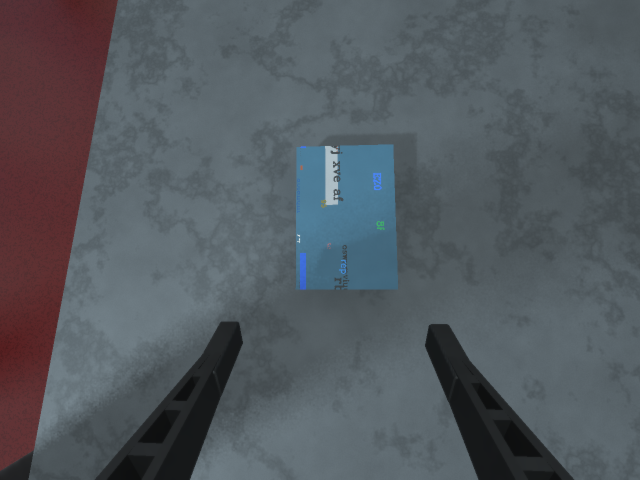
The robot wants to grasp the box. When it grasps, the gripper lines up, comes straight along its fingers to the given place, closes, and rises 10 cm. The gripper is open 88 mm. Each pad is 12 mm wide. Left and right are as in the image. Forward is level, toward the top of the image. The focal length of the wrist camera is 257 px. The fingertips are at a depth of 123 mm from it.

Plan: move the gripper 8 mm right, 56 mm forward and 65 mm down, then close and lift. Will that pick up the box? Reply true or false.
true

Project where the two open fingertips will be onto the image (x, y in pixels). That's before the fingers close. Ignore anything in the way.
(284, 233) and (402, 233)

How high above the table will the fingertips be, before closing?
14 mm

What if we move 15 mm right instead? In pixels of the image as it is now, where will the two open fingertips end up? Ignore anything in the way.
(272, 333) and (459, 335)

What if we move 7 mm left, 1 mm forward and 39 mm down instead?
(252, 315) and (392, 317)
